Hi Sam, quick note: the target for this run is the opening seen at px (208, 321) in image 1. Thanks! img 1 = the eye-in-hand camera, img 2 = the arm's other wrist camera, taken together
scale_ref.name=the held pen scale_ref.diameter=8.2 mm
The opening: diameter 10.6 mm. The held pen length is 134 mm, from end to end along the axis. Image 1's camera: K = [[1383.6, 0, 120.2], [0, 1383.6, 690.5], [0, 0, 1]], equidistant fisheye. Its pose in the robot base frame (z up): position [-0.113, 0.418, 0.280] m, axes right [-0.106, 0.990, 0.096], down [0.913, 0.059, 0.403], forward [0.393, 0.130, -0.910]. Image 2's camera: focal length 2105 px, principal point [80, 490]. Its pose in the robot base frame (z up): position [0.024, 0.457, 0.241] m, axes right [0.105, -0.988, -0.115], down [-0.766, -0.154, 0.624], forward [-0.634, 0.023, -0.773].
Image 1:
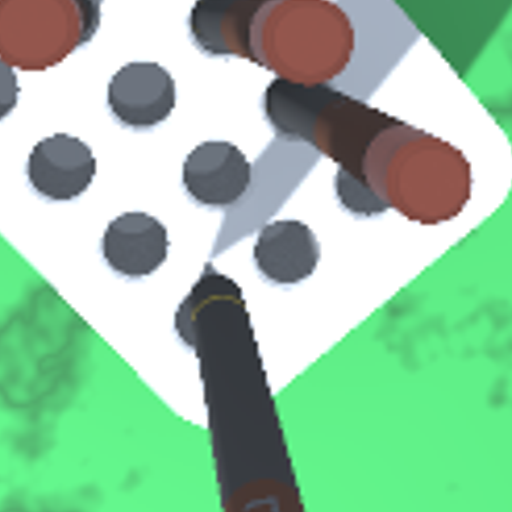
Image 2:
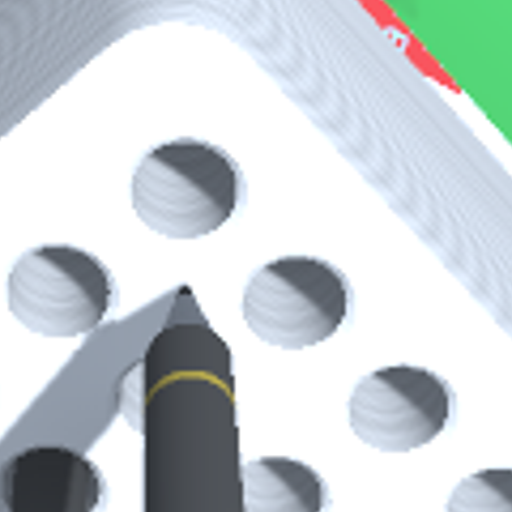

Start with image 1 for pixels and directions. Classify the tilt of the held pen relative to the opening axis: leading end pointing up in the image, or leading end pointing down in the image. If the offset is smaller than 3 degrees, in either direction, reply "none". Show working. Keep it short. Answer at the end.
Leading end at [207, 264]
50 mm back along its center line: [234, 380]
If it were straight, that would be at [234, 342]
The difference has a component of 38.6 px down in the image
At about 7.8 px/mm, that's 38.6 / 7.8 = 4.9 mm
Its back end leans asin(4.9 / 50) = 6° that way, so its leading end points up in the image
=> Up
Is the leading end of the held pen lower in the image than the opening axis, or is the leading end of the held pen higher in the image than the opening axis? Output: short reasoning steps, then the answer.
Leading end at [207, 264], opening at [208, 321]
Gap along the axis ≈ 1.1 mm
Pushed straight in, it lands at [206, 263]
Its miss has a component of 57.9 px up in the image
Scale that way ≈ 6.11 px/mm
Offset = 57.9 / 6.11 = 9.5 mm
=> Higher
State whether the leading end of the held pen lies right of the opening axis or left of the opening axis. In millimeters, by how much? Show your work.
Leading end at [207, 264], opening at [208, 321]
Gap along the axis ≈ 1.1 mm
Pushed straight in, it lands at [206, 263]
Its miss has a component of 2.5 px left
Scale that way ≈ 6.32 px/mm
Offset = 2.5 / 6.32 = 0.4 mm
=> 0.4 mm left
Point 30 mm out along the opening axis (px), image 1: [222, 371]
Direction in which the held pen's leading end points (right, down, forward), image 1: [-0.01, -0.56, 0.83]
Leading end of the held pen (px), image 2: [185, 287]
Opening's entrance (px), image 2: [183, 196]
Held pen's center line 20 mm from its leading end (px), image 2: [188, 372]
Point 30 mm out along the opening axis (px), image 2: [188, 351]
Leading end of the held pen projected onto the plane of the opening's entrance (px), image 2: [185, 281]
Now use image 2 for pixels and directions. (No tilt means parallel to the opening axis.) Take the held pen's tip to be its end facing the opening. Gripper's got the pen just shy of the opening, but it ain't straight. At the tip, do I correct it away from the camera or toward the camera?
Toward
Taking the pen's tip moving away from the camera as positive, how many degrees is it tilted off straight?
6°
